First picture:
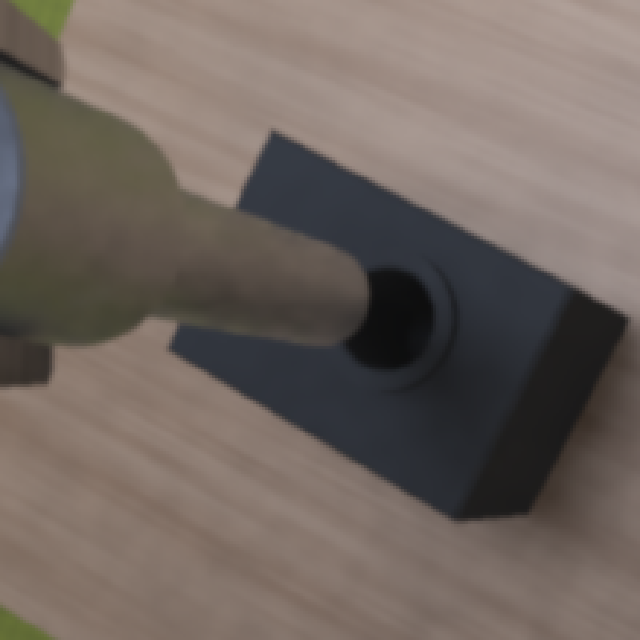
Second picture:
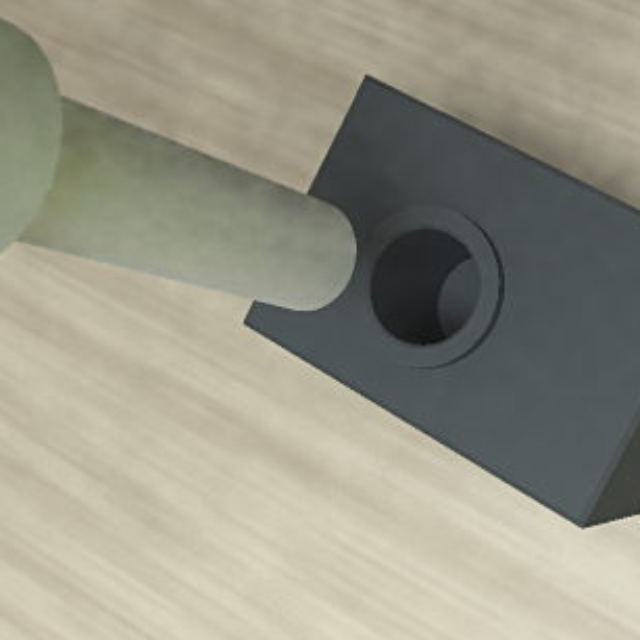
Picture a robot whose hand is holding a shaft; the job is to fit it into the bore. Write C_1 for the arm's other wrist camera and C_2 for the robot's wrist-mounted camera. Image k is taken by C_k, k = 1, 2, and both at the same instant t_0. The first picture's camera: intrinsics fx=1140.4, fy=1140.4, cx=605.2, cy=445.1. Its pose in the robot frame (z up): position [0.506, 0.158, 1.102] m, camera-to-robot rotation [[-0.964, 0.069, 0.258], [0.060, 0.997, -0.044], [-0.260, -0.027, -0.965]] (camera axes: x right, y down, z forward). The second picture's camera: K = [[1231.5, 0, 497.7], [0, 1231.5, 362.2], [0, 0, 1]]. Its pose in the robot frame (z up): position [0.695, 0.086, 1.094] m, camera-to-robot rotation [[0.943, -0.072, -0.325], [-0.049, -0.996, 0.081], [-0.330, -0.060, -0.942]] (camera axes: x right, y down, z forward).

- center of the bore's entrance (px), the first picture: (385, 319)
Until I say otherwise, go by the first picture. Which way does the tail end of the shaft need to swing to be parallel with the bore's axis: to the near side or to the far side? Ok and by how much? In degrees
far side, 5°
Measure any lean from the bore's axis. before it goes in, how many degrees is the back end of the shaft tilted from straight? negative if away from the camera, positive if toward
+5°
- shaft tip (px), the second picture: (307, 255)
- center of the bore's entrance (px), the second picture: (421, 286)
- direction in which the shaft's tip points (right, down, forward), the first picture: [0.18, -0.01, 0.98]
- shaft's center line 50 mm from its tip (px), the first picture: (162, 252)
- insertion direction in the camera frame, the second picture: [0.33, 0.06, 0.94]
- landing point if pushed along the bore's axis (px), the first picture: (406, 322)
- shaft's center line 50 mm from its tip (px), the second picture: (80, 182)
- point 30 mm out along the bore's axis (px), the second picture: (349, 264)
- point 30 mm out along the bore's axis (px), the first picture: (311, 296)
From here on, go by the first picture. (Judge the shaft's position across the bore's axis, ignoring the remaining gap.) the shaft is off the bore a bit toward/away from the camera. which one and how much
toward, 4.9 mm
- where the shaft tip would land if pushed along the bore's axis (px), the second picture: (397, 282)
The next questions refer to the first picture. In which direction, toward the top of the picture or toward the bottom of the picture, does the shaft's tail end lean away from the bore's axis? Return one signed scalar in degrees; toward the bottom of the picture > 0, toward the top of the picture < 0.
1
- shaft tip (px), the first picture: (321, 296)
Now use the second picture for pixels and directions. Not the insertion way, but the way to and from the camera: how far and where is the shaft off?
4.9 mm too far from the camera
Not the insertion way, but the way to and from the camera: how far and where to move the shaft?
4.9 mm closer to the camera
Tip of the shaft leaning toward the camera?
Yes
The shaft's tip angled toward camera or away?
toward
